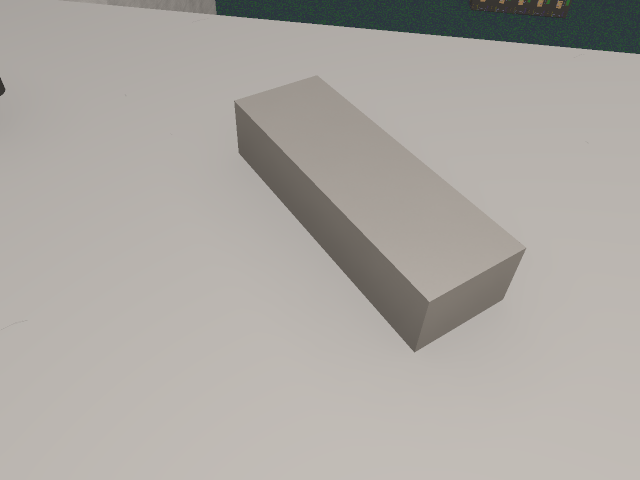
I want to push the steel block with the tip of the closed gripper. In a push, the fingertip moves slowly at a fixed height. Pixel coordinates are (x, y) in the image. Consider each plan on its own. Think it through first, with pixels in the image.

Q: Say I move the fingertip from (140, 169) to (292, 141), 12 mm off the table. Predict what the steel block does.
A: Center of mass: (358, 192)
Looking along the push, its line passes 42 mm left of the center of mass.
Pushing on the left turns it clockwise.
Answer: It slides, and turns clockwise by about 20° (seen from above).

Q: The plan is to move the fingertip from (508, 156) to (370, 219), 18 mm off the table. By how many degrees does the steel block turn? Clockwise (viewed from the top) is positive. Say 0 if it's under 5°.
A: Center of mass: (358, 192)
Looking along the push, its line passes 18 mm left of the center of mass.
Pushing on the left turns it clockwise.
Answer: 31

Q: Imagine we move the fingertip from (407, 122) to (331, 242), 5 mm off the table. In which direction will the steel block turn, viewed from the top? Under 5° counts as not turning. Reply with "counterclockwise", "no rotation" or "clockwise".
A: Center of mass: (358, 192)
Looking along the push, its line passes 1 mm right of the center of mass.
The fingertip meets that side 32° from head-on, so it slides along it, and the force ends up right of the center of mass.
That turns it counterclockwise.
Answer: counterclockwise

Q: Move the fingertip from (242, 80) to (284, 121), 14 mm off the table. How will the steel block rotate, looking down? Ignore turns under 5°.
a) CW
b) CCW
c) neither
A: Center of mass: (358, 192)
The line of the push goes through the center of mass.
That leaves almost no lever to turn it.
Answer: c

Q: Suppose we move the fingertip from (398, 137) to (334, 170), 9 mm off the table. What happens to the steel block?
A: Center of mass: (358, 192)
Looking along the push, its line passes 20 mm right of the center of mass.
Pushing on the right turns it counterclockwise.
Answer: It slides, and turns counterclockwise by about 25° (seen from above).

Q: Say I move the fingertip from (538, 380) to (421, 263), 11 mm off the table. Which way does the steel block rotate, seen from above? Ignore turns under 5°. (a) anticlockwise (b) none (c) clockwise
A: Center of mass: (358, 192)
The line of the push goes through the center of mass.
That leaves almost no lever to turn it.
Answer: b
